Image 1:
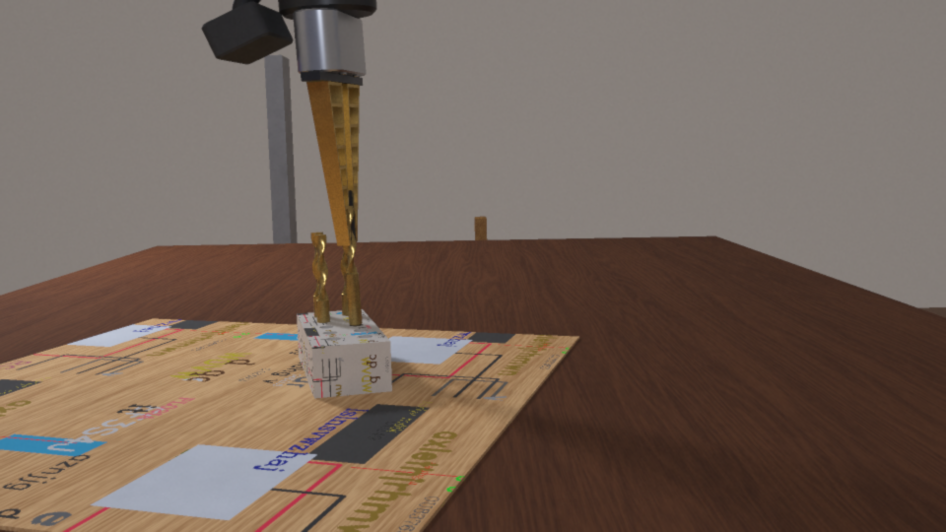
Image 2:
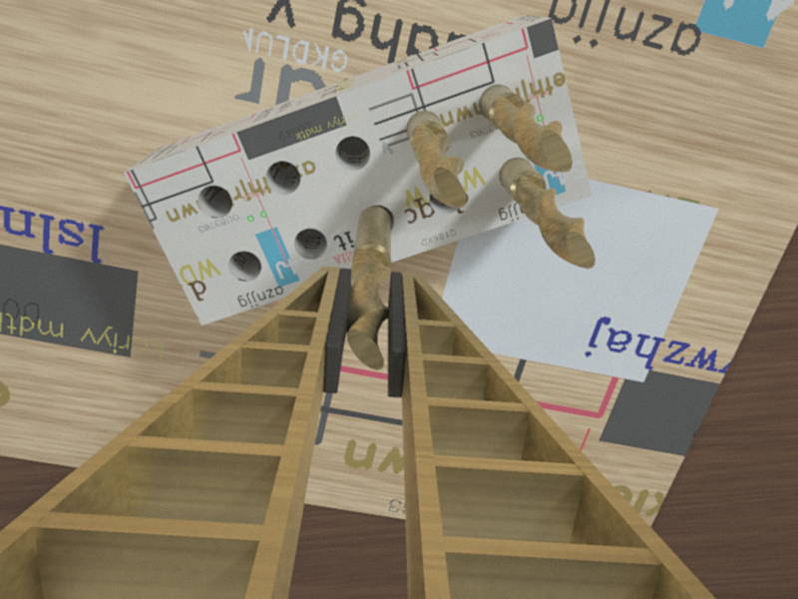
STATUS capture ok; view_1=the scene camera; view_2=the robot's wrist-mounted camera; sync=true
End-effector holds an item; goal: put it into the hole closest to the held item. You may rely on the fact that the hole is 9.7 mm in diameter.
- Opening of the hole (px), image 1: (356, 325)
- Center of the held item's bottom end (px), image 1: (355, 324)
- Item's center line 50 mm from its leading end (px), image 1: (350, 254)
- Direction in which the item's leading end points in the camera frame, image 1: [0.06, 0.98, 0.16]
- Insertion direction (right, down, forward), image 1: [0.02, 0.99, 0.14]
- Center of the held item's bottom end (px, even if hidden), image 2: (374, 221)
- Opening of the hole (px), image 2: (377, 221)
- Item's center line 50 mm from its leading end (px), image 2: (370, 282)
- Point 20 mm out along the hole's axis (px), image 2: (378, 244)
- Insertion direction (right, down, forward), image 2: [-0.03, -0.40, 0.92]
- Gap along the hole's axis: 0.03 cm
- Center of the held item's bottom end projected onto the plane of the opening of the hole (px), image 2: (374, 220)
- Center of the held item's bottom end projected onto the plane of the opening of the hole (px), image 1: (355, 325)

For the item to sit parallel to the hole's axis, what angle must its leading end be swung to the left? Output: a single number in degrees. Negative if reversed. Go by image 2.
1.6

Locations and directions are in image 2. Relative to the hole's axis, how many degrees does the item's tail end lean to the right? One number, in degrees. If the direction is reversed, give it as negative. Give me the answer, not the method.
-1.6
